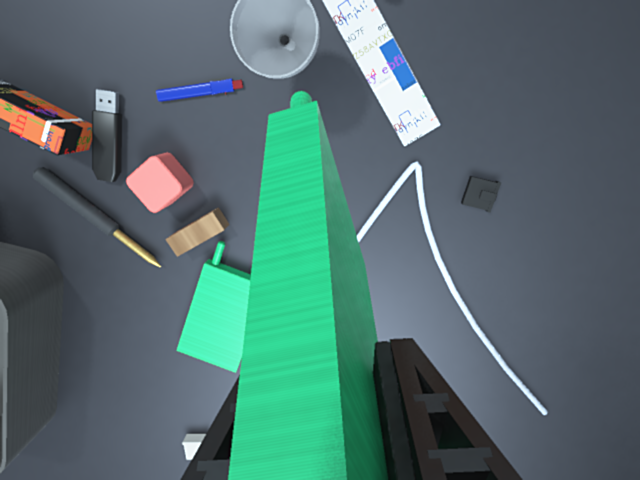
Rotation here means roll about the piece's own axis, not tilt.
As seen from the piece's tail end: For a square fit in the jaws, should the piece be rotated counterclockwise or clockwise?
Clockwise
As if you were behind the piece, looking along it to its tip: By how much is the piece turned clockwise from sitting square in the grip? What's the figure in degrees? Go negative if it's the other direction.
-13
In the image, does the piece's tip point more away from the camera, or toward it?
Away
